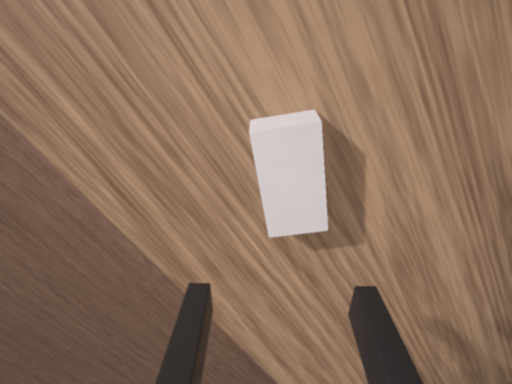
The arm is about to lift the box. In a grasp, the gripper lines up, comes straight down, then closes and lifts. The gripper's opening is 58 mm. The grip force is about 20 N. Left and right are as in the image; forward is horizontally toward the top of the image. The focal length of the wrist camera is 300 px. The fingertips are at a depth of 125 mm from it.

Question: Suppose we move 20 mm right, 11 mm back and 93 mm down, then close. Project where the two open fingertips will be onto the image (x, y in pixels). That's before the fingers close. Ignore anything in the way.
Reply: [259, 202] and [342, 203]

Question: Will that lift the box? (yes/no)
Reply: no

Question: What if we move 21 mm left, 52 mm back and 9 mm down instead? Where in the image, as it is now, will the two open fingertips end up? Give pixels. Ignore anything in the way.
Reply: [181, 350] and [290, 352]

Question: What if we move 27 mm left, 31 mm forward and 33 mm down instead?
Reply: [157, 192] and [283, 194]

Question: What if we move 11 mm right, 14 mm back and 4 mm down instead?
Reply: [239, 311] and [368, 314]

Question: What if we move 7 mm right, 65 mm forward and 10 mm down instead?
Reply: [221, 142] and [394, 145]
